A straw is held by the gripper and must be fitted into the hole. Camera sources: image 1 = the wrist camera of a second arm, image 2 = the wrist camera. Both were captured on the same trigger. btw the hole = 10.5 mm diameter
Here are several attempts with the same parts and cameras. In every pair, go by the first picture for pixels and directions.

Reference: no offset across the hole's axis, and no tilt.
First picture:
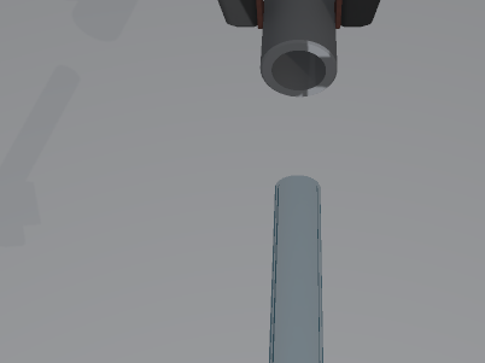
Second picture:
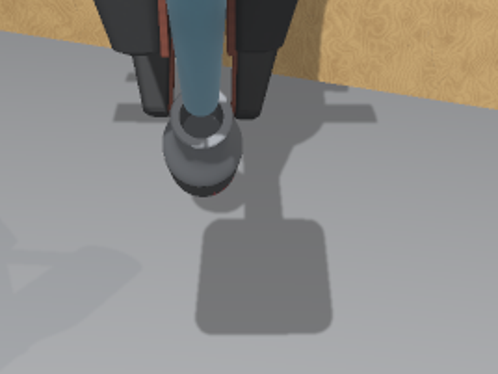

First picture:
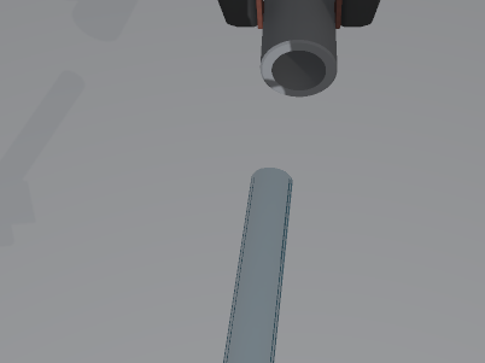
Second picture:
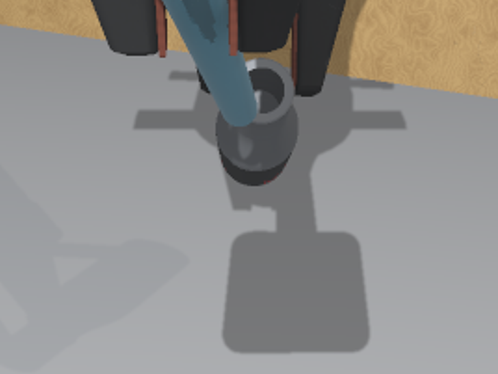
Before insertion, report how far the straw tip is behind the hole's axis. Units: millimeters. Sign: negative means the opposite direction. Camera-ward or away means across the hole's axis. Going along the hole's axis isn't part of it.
7.4
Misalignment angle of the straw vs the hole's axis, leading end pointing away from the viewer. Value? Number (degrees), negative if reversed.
0.9
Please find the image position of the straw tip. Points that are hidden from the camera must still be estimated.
(271, 180)
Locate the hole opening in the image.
(298, 71)

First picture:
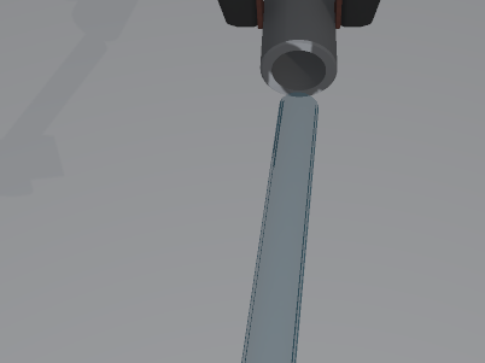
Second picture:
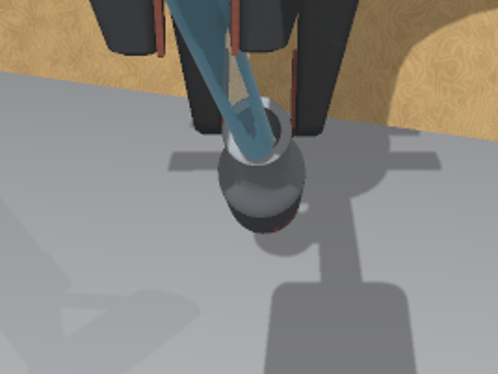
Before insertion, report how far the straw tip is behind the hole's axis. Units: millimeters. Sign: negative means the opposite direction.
3.4
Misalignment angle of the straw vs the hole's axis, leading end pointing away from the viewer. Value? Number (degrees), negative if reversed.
3.4
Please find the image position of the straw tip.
(298, 107)
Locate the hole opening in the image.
(298, 71)

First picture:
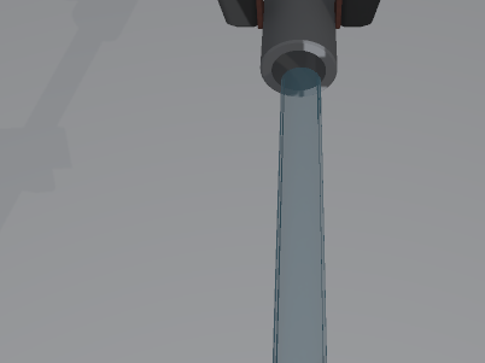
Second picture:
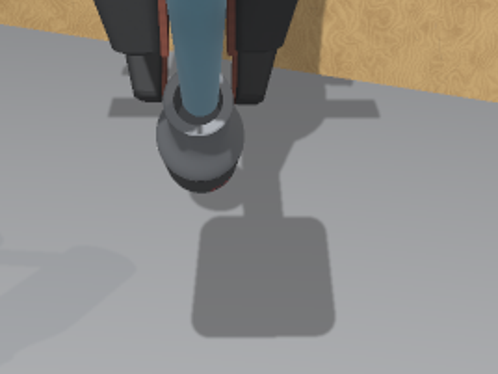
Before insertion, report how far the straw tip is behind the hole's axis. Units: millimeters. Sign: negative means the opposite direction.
0.0
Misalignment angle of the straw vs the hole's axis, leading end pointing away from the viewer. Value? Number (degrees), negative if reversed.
0.0
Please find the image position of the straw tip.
(301, 82)
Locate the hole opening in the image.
(298, 71)
